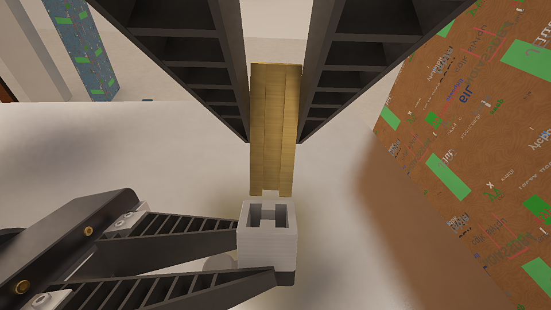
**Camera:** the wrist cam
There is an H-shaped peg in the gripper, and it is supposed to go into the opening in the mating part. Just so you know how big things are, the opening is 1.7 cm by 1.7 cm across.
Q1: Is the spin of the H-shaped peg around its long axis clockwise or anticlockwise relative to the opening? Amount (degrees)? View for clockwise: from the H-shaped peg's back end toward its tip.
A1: 0°

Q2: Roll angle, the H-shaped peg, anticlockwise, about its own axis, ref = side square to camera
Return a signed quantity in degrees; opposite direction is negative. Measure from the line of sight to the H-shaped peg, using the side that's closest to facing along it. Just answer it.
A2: 0

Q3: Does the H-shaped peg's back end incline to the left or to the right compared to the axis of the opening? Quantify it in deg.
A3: right, 1°

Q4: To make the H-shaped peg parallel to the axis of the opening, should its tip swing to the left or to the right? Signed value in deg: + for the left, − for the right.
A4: -1

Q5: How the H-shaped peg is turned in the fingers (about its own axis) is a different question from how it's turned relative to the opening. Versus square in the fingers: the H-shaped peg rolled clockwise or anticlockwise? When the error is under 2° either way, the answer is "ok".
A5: ok

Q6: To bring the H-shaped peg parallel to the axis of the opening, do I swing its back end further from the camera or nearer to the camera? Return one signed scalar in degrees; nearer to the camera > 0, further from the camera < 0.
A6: -1

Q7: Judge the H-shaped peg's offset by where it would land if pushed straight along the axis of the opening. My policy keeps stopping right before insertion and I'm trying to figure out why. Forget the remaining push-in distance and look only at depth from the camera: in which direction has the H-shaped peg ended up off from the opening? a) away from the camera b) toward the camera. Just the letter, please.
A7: a

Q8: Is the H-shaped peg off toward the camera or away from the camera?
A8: away from the camera
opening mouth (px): [267, 214]
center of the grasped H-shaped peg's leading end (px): [270, 186]
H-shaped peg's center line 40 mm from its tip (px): [275, 90]
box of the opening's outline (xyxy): [245, 203, 288, 227]
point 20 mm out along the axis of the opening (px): [268, 172]
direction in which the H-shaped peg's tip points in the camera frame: [-0.05, 0.93, 0.36]
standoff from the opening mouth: 11 mm
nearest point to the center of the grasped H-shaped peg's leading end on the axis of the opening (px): [268, 191]
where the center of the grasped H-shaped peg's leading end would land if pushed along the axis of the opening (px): [270, 209]
